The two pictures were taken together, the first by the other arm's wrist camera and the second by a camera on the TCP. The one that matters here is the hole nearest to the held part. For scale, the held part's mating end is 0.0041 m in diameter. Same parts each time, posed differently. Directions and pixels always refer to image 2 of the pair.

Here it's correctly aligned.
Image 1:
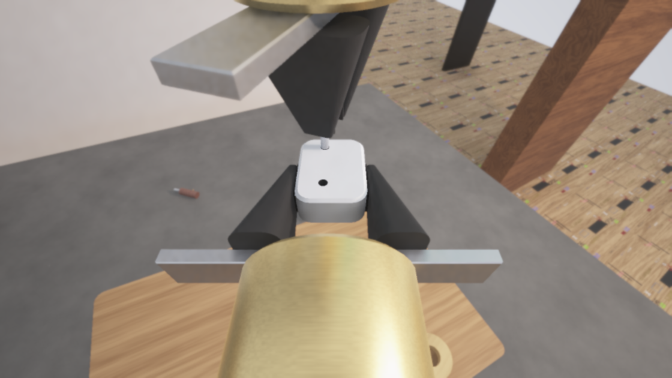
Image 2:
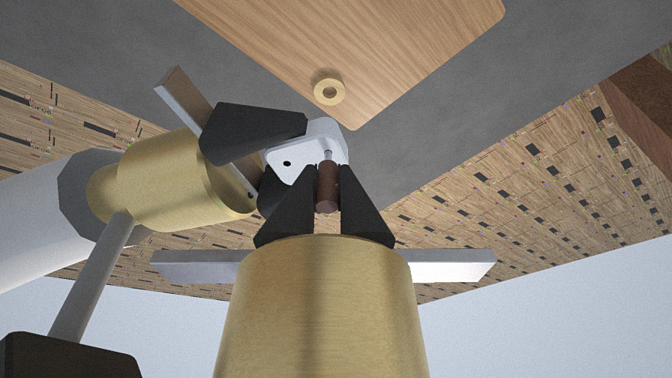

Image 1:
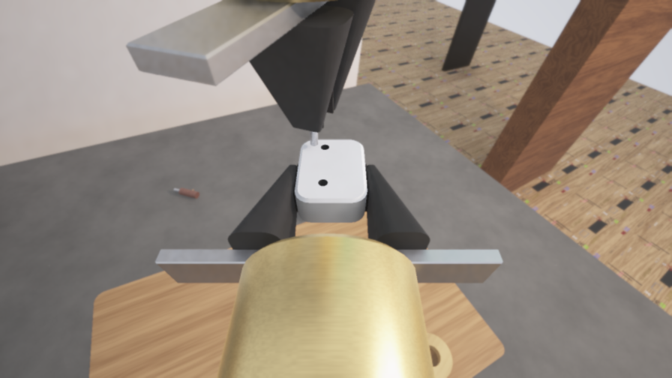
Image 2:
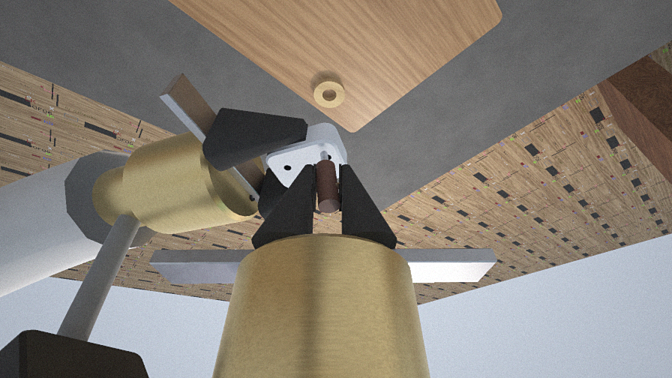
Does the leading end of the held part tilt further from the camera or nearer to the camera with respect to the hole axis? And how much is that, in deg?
further, 2°
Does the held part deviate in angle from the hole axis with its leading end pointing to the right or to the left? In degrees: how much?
left, 5°
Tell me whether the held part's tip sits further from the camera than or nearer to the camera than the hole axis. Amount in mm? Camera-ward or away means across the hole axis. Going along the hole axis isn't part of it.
nearer, 5.0 mm
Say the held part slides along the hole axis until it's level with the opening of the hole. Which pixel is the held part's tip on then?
[324, 150]
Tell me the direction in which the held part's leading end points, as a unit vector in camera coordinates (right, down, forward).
[-0.11, -0.74, 0.66]
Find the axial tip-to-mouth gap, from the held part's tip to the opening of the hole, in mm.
2.1 mm

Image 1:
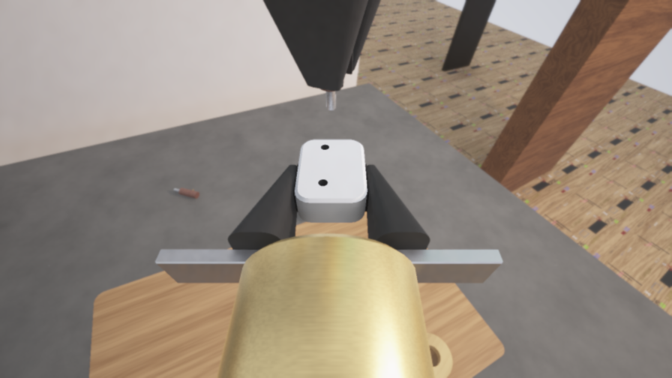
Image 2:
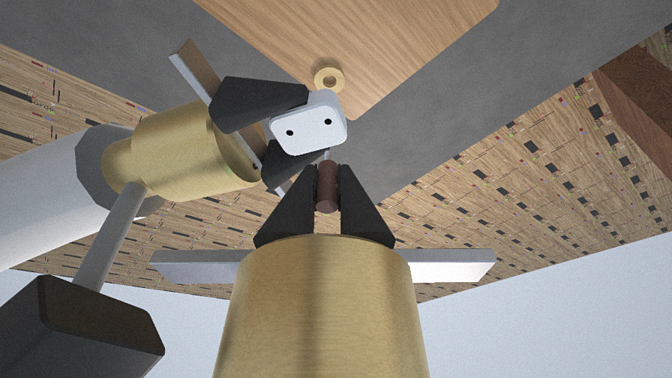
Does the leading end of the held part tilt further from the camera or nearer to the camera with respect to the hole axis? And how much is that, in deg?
0°
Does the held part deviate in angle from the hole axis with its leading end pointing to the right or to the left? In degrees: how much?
0°
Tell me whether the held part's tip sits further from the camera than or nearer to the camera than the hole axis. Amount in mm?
further, 3.7 mm
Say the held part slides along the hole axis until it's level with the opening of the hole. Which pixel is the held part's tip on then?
[328, 126]
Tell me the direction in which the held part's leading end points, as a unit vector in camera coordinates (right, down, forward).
[-0.01, -0.76, 0.65]
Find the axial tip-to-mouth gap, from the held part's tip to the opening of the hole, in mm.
23.4 mm

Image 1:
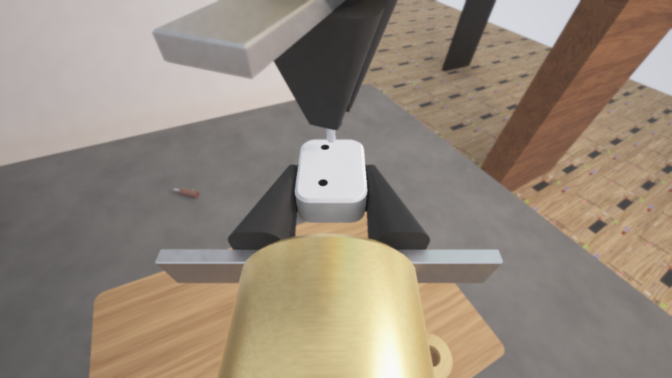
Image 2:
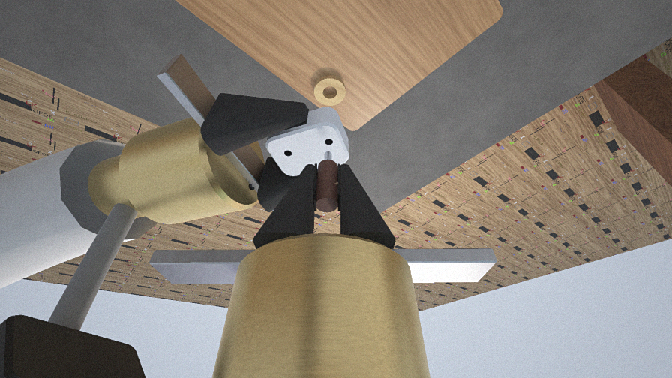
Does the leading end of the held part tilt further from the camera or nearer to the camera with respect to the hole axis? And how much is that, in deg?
further, 2°
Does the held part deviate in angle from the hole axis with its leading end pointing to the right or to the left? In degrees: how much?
0°
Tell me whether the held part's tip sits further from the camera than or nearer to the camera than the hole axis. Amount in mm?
further, 3.8 mm
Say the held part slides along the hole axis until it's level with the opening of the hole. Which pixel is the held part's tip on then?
[328, 147]
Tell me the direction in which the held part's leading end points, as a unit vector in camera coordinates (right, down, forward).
[-0.01, -0.72, 0.69]
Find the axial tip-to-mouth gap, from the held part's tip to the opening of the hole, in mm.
5.7 mm

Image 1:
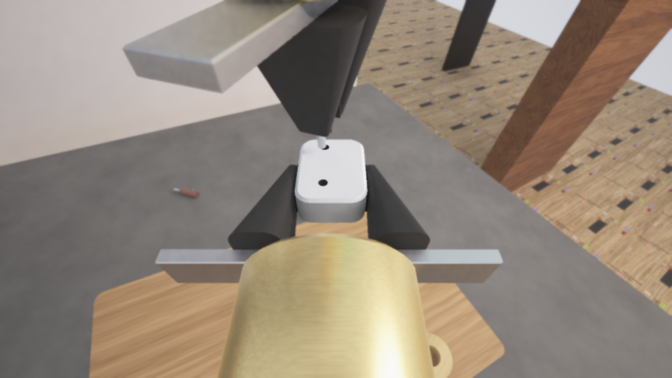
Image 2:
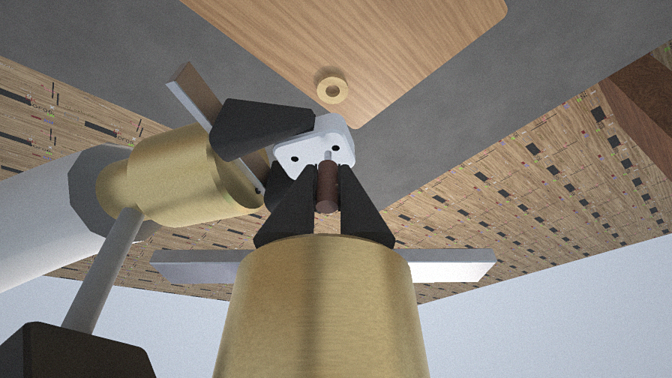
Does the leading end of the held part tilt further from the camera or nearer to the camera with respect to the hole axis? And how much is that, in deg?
0°
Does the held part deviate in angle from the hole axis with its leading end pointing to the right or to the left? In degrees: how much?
0°
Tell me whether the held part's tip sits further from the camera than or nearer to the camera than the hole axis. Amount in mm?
further, 0.1 mm
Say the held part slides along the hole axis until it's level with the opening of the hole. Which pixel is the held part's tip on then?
[328, 148]
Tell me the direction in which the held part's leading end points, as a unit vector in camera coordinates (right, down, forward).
[-0.01, -0.76, 0.65]
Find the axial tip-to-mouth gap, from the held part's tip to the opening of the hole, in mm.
3.9 mm

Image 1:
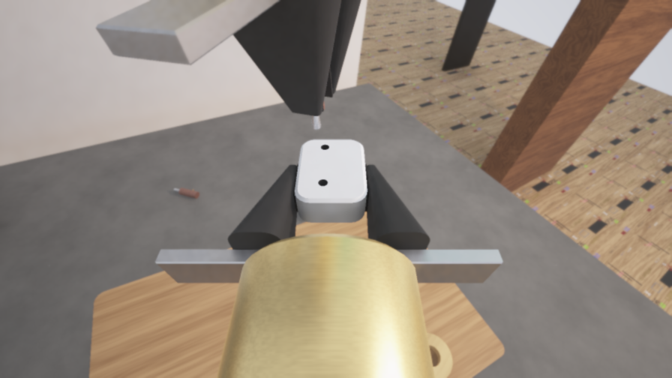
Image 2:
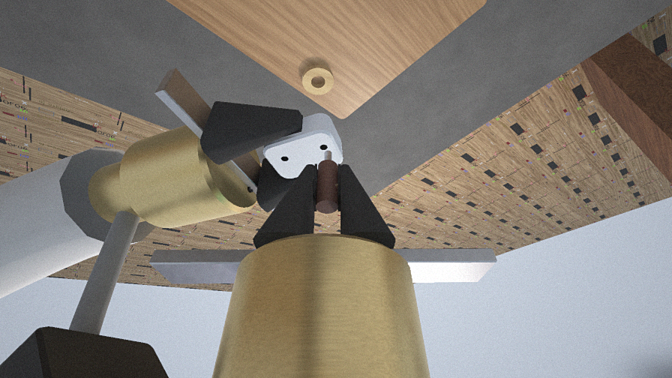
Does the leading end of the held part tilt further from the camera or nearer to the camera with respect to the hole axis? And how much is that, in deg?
further, 3°
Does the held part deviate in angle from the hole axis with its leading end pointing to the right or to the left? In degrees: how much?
right, 3°
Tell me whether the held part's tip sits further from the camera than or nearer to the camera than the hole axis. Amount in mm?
nearer, 5.0 mm
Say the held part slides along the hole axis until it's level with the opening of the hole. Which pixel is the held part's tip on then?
[327, 140]
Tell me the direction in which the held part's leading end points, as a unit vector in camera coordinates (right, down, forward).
[-0.01, -0.76, 0.65]
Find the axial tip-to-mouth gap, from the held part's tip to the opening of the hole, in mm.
9.7 mm
